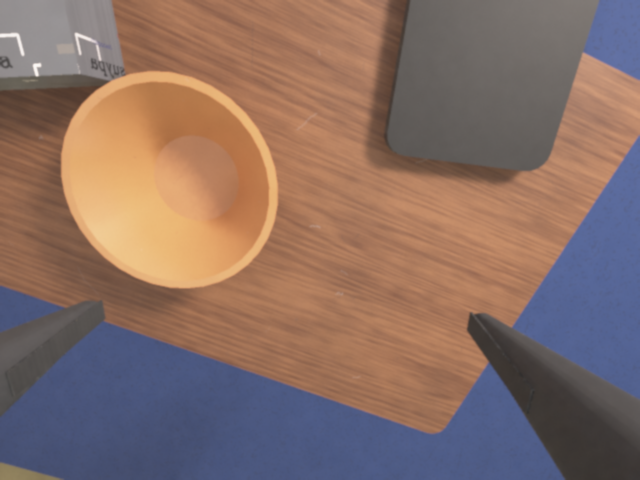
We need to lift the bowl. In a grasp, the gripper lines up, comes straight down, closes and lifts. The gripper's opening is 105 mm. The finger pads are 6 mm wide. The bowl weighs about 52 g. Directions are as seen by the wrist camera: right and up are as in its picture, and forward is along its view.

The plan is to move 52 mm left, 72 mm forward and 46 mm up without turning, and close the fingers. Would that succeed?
Yes.

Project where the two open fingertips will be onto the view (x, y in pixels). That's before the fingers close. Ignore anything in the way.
(89, 187) and (300, 193)

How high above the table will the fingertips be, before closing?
7 mm

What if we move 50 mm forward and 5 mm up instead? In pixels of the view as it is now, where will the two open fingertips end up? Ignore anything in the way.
(175, 275) and (418, 282)

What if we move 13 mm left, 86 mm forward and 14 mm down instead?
(178, 303) and (374, 309)

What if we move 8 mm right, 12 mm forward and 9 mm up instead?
(153, 273) and (478, 283)
